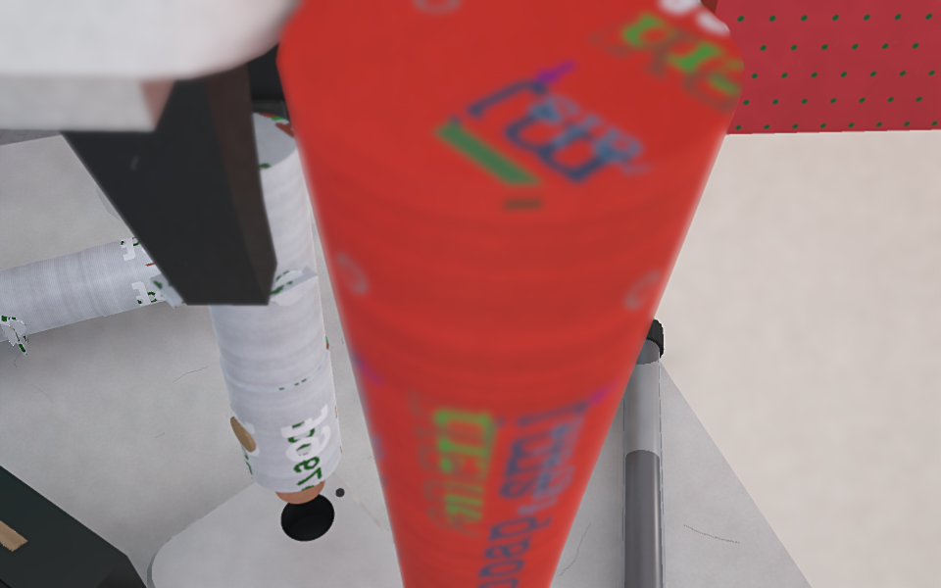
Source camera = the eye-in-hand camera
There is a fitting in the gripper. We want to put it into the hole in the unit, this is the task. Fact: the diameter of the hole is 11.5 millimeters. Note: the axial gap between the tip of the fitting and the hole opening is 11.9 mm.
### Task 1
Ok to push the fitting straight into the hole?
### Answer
Not yet. Swing the fitting's top 5.2 degrees towards the camera, pivoting on its bottom. Shift the fitting 1.1 mm towards the camera. Then slide it straight in.
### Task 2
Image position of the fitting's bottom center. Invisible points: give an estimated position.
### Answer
(299, 483)
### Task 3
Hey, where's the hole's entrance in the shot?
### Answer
(307, 516)
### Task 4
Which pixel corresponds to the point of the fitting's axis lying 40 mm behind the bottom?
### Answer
(273, 343)
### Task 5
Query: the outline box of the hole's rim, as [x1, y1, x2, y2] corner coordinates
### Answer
[280, 492, 334, 541]
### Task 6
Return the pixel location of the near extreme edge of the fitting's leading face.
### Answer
(304, 502)
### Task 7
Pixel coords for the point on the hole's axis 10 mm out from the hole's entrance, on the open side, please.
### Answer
(301, 492)
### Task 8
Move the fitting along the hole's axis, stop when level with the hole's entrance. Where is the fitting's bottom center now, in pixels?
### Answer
(306, 512)
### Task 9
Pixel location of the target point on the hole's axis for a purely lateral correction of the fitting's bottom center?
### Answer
(300, 487)
